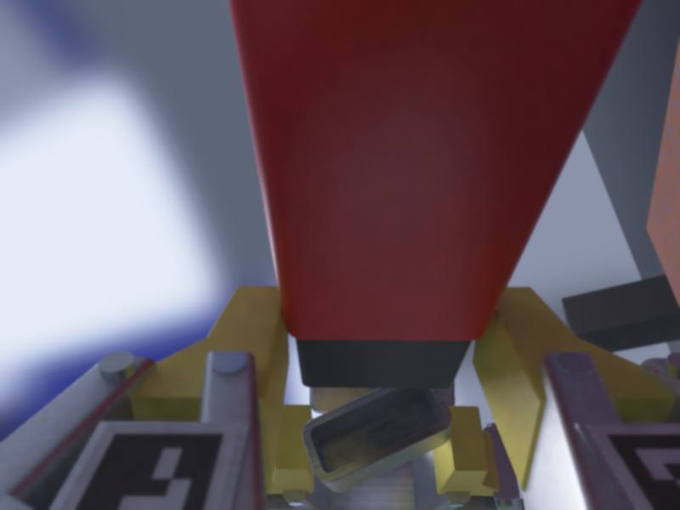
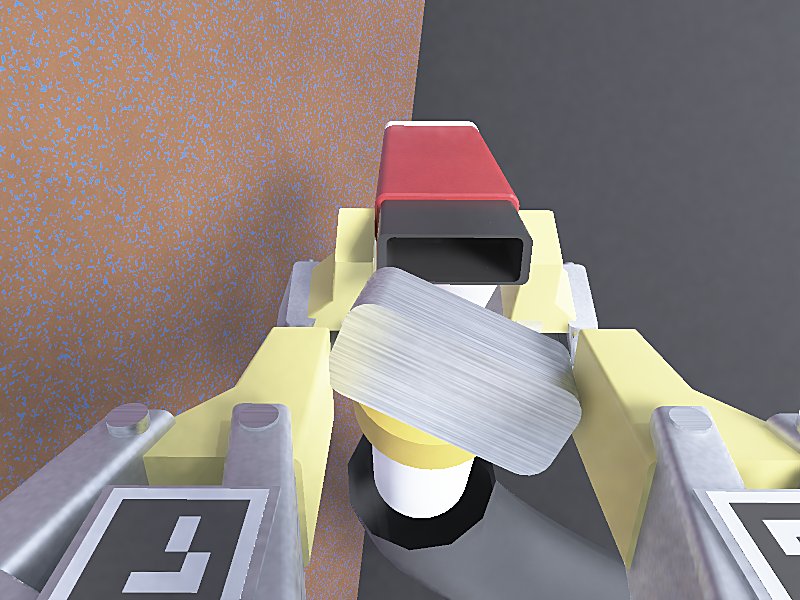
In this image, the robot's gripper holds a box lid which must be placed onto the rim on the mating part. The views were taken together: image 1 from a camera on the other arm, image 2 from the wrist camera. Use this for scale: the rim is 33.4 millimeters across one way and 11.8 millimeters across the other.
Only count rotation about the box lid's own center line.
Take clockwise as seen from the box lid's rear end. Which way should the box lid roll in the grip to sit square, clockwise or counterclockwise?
counterclockwise

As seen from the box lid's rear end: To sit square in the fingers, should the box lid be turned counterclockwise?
yes

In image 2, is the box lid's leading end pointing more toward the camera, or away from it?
away

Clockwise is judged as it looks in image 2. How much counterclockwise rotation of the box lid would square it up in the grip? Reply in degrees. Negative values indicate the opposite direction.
22.5
